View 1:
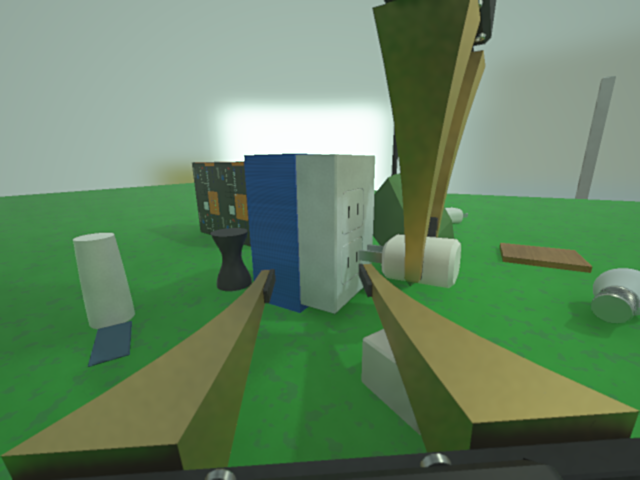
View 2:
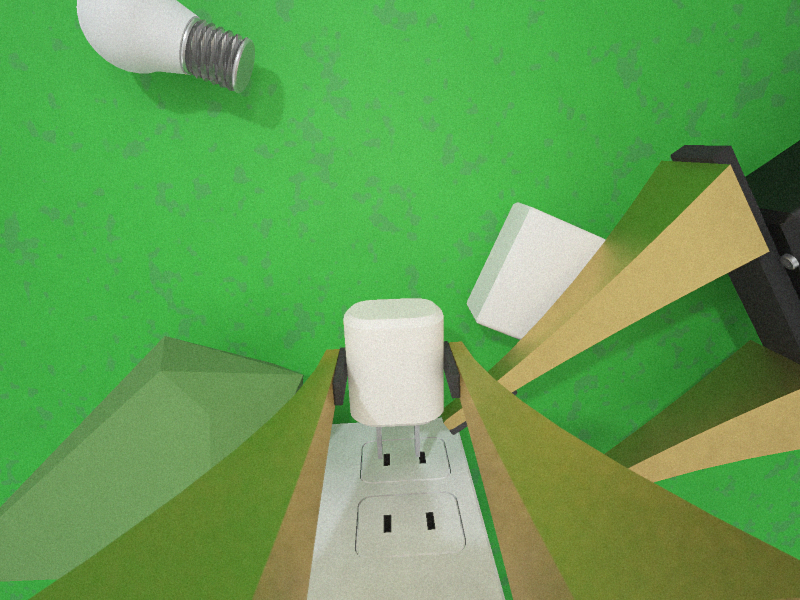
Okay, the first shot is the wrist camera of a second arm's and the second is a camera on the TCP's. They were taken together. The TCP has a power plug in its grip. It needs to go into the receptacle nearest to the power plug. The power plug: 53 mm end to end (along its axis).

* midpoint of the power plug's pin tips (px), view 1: (363, 252)
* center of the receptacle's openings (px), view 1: (352, 259)
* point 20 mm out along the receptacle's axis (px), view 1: (383, 265)
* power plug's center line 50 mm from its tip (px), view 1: (451, 262)
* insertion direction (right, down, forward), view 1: [-0.86, -0.12, 0.50]
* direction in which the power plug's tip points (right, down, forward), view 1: [-0.85, -0.09, 0.52]
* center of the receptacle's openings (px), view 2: (404, 458)
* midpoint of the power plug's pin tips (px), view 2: (398, 452)
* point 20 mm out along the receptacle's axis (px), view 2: (401, 408)
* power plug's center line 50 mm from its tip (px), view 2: (393, 316)
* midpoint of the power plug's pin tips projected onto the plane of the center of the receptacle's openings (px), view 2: (399, 468)
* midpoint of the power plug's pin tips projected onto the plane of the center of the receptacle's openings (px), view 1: (354, 250)
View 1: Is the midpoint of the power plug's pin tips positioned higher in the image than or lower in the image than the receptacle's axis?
higher
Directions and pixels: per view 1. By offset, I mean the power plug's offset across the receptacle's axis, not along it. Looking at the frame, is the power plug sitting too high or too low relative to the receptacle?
Too high
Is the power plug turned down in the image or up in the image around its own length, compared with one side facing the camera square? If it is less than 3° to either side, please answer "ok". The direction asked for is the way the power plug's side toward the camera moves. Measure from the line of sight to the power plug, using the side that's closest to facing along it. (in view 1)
down
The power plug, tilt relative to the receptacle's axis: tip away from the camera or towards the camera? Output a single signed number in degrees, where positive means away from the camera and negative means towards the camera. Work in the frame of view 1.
1.5
